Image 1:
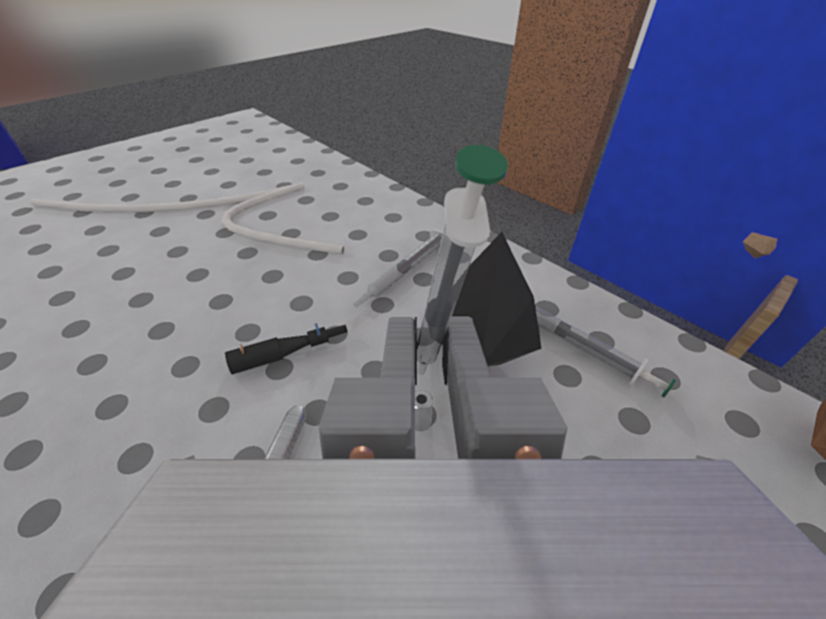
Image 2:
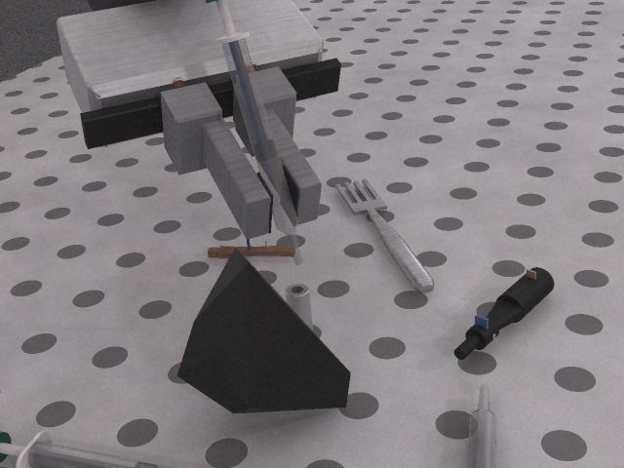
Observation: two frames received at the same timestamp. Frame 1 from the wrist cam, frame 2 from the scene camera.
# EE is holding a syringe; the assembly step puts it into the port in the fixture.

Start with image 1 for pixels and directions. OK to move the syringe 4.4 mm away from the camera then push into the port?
Not yet. That move goes the wrong way. Tilt the syringe's back end 6° left and 13° away from the camera, pivoting on its tip. Move the syringe 4.4 mm towards the camera. Then push it straight in.
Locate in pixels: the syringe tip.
x=421, y=371
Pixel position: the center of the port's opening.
x=421, y=399
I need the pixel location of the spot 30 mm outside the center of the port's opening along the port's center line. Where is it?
x=422, y=357
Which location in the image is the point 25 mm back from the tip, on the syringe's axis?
x=428, y=345
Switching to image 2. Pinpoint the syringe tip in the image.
x=299, y=263
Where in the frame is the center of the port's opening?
x=297, y=289
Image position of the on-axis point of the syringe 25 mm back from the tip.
x=282, y=206
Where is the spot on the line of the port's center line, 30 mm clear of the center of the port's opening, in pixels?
x=290, y=226
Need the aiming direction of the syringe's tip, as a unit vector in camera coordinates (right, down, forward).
[0.26, 0.91, 0.31]
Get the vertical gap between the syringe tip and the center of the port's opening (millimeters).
14.8
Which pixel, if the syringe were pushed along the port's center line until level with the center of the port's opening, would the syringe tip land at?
x=302, y=294
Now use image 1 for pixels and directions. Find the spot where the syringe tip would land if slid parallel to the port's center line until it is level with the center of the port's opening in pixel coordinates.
x=420, y=390
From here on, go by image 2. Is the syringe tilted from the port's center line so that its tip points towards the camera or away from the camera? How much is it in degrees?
10° towards
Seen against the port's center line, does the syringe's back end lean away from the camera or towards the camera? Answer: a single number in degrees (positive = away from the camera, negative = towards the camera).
10
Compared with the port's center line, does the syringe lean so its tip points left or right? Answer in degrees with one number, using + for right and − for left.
10
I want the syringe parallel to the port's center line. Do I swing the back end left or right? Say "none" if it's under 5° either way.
right
